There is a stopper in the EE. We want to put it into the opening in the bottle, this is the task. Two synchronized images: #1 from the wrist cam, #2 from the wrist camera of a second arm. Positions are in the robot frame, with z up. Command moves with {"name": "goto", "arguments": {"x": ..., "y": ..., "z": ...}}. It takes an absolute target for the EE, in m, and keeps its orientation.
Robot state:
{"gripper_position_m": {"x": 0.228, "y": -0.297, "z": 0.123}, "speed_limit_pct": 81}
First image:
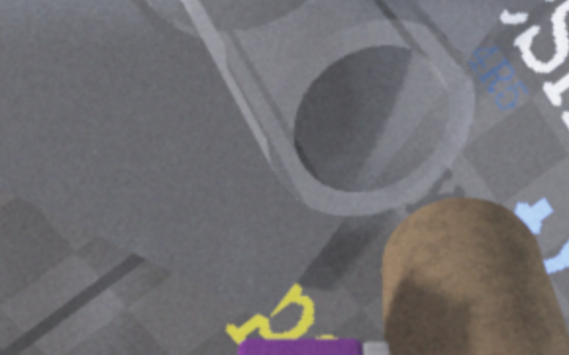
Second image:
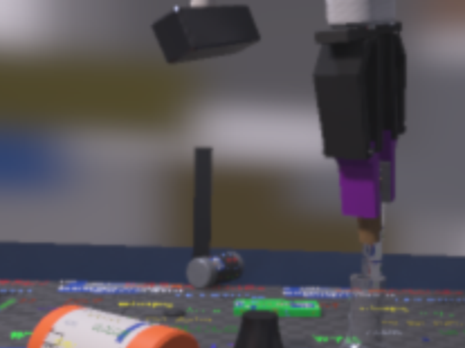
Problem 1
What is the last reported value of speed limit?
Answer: 81%
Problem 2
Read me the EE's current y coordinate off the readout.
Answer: -0.297 m
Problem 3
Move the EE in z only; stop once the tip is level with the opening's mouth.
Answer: {"name": "goto", "arguments": {"x": 0.228, "y": -0.297, "z": 0.099}}
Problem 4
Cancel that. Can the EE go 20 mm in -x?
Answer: {"name": "goto", "arguments": {"x": 0.208, "y": -0.297, "z": 0.123}}
